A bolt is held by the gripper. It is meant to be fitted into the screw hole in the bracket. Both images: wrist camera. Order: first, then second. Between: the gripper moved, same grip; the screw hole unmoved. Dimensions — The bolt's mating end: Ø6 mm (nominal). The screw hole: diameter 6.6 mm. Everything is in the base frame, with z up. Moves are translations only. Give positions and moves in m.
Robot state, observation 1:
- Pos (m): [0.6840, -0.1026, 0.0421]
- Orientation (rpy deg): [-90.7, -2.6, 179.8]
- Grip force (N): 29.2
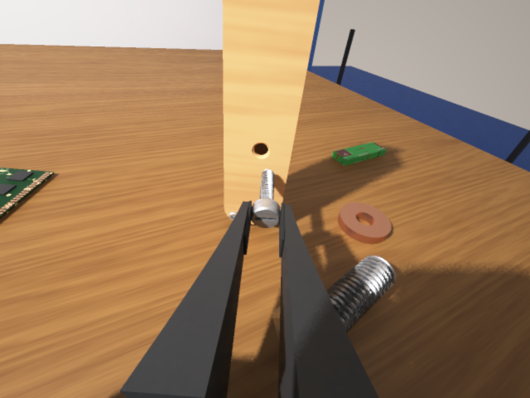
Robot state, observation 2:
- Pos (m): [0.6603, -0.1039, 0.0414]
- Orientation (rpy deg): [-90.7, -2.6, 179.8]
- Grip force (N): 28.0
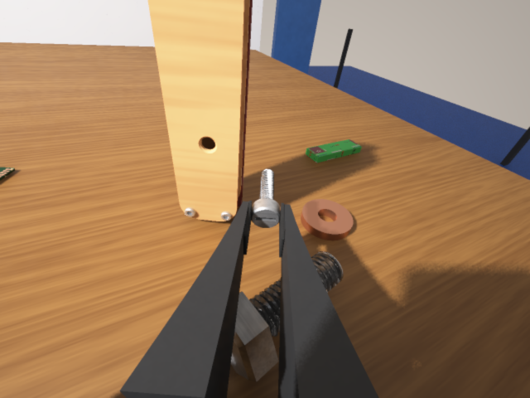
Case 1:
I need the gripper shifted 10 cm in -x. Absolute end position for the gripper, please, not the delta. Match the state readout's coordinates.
[0.5603, -0.1039, 0.0414]

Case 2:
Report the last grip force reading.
28.0 N

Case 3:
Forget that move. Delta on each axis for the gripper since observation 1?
[-0.0237, -0.0013, -0.0007]

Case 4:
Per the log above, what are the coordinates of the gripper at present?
[0.6603, -0.1039, 0.0414]
